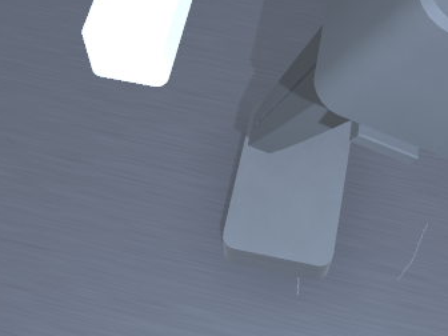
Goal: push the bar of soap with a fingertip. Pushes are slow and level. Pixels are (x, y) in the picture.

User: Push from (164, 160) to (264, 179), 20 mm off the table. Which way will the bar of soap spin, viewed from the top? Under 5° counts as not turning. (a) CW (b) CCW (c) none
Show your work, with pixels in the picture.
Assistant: In the picture, it goes mostly right.
The center of mass is at (289, 188). Projected to the push's height, it's at (289, 183).
The push's line passes through the center of mass.
Pushing right, through the center of mass, slides it with almost no turn.
Answer: c
